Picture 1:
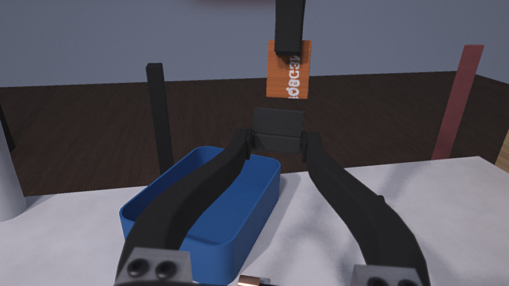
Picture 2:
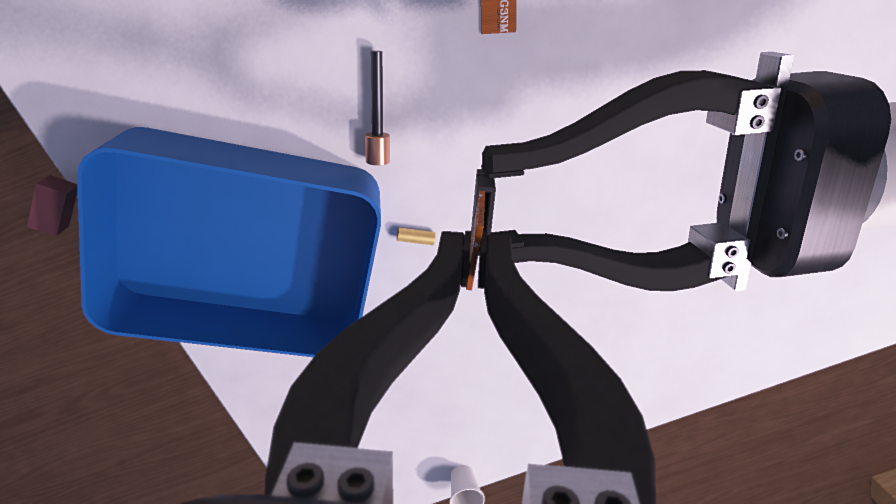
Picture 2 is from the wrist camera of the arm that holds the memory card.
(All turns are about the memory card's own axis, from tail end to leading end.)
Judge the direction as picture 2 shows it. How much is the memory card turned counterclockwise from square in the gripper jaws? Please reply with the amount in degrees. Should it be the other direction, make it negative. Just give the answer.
-5.2
